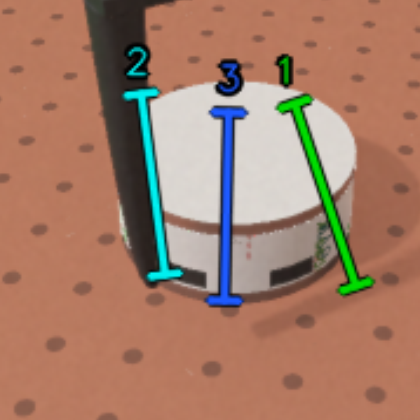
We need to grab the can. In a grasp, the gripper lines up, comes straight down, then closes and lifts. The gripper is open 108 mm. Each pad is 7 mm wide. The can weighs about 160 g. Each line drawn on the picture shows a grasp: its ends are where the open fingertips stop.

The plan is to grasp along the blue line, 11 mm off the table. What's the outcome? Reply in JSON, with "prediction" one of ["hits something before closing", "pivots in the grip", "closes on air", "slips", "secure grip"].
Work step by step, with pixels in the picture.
Open fingertips: [228, 112] and [224, 300]
Way in: clear.
The fingers overlap it by 24 mm from their tips.
Width at the pads: 84 mm
Once gripped, the pads press on it head-on.
Weight: about 160 g
Center of mass: [236, 184], 4 mm horizontally from the middle of where it's gripped
The pads can hold that.
Answer: {"prediction": "secure grip"}
